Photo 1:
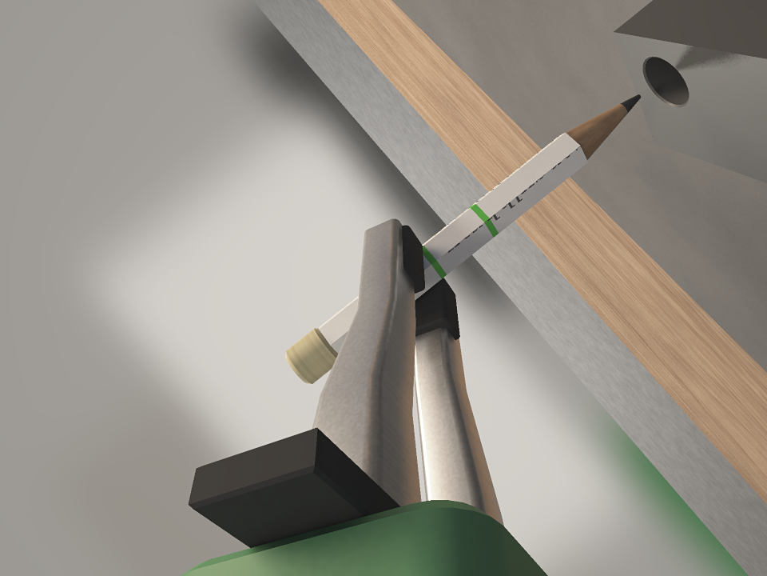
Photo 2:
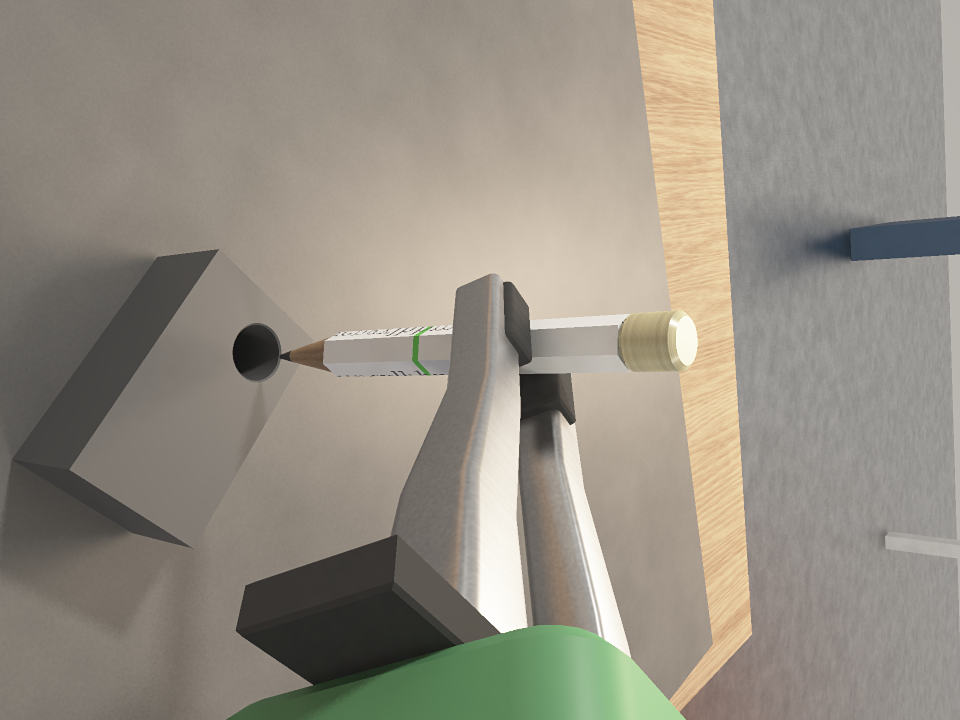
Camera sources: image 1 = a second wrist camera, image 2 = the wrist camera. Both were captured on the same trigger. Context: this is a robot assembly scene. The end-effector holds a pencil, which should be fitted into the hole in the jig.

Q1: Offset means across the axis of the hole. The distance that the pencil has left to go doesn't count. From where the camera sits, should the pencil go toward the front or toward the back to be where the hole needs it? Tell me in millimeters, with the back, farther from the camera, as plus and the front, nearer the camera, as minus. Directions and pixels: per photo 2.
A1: -1 mm
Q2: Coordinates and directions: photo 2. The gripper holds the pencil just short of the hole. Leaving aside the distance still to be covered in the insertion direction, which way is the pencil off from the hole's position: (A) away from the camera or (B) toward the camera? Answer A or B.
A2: A
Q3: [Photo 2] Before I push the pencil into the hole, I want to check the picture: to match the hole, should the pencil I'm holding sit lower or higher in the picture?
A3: higher
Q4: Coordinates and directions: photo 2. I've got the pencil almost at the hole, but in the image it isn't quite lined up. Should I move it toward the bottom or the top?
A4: top
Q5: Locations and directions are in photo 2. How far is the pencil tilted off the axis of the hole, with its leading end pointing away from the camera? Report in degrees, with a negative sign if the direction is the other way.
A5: -0.4
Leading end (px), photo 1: [639, 96]
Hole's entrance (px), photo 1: [665, 82]
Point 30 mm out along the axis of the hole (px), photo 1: [570, 158]
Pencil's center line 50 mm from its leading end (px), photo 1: [478, 224]
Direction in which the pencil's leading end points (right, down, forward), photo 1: [0.78, -0.62, 0.00]
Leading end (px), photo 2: [281, 356]
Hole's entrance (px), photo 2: [257, 352]
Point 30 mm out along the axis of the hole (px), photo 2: [339, 353]
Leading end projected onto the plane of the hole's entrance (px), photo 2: [261, 356]
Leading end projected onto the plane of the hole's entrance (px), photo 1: [663, 76]
